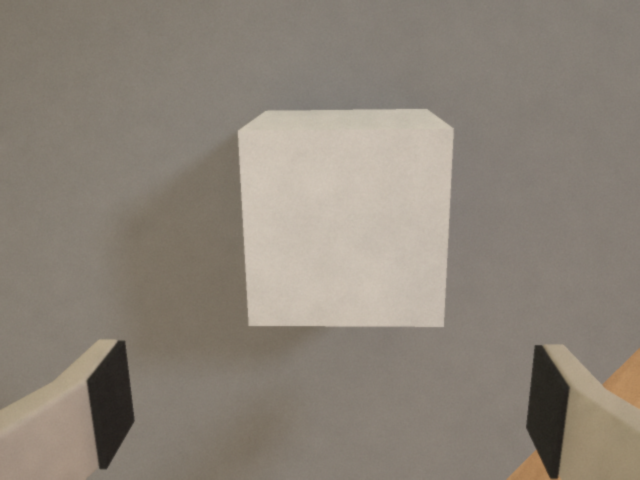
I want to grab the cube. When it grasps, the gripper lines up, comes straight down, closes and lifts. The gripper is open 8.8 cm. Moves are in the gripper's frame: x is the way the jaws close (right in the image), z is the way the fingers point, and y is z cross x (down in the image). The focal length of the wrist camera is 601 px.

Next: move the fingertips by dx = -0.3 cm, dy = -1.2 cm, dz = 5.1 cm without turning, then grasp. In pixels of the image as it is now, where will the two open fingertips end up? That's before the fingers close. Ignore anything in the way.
[176, 255] and [472, 257]

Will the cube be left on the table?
No.

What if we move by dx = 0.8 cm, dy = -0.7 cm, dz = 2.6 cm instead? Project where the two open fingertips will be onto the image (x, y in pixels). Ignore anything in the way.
[192, 307] and [533, 309]

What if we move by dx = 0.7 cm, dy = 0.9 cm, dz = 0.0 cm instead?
[164, 416] and [557, 423]

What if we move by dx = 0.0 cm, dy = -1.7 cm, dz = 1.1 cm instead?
[139, 293] and [522, 296]

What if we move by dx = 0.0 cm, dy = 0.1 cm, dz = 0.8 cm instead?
[143, 368] and [518, 373]

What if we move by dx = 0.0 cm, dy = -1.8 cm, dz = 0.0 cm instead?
[122, 308] and [537, 311]

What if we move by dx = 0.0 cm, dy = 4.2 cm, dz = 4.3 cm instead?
[192, 429] and [476, 434]

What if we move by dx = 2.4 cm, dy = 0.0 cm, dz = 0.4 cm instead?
[242, 372] and [635, 377]

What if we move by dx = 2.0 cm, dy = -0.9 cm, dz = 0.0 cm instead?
[218, 347] and [631, 352]
